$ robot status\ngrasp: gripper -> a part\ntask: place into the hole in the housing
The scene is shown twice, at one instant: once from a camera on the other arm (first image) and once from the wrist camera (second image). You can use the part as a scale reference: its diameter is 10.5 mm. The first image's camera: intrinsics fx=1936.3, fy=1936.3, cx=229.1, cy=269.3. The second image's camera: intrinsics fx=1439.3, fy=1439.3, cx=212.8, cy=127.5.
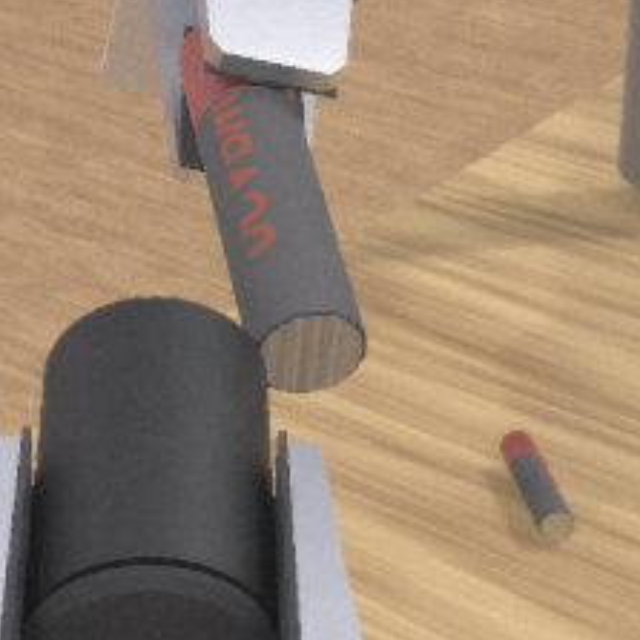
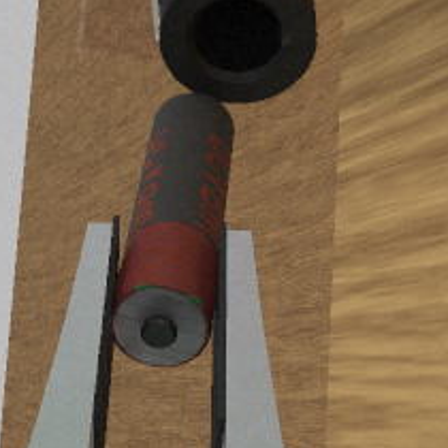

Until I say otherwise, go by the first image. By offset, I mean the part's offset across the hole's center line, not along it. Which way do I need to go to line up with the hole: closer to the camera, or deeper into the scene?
Deeper into the scene.

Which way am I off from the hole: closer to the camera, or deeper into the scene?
Closer to the camera.

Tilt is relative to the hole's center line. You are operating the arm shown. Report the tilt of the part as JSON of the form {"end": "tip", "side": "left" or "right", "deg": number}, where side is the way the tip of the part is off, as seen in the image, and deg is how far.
{"end": "tip", "side": "right", "deg": 8.4}

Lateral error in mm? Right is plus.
14 mm

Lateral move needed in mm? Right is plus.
-14 mm

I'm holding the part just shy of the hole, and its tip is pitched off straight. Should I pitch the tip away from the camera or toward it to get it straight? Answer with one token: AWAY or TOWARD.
TOWARD

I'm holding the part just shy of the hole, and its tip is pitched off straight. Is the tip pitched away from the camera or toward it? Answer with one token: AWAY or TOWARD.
AWAY

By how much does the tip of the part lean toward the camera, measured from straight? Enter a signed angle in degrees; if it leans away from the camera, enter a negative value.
-6.6°
